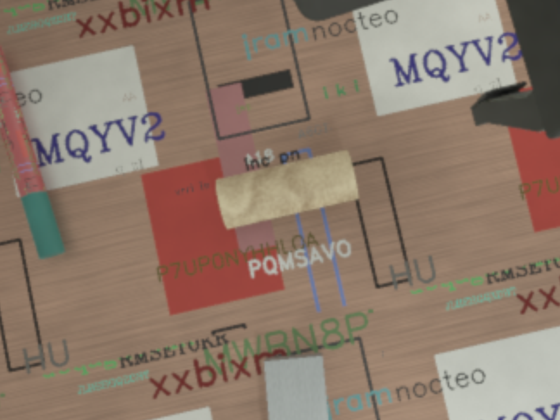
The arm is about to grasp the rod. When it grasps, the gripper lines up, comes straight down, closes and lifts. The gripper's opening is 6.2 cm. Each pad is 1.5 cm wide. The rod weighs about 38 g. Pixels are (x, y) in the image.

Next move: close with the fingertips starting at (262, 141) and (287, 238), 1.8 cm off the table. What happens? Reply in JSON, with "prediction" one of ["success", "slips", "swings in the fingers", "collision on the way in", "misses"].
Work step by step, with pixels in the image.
Way in: clear.
The fingers overlap it by 1.3 cm from their tips.
Width at the pads: 3.0 cm
Once gripped, the pads press on it about 15° from head-on.
Weight: about 38 g
Center of mass: (287, 189), 0.8 cm horizontally from the middle of where it's gripped
The pads can hold that.
Answer: {"prediction": "success"}
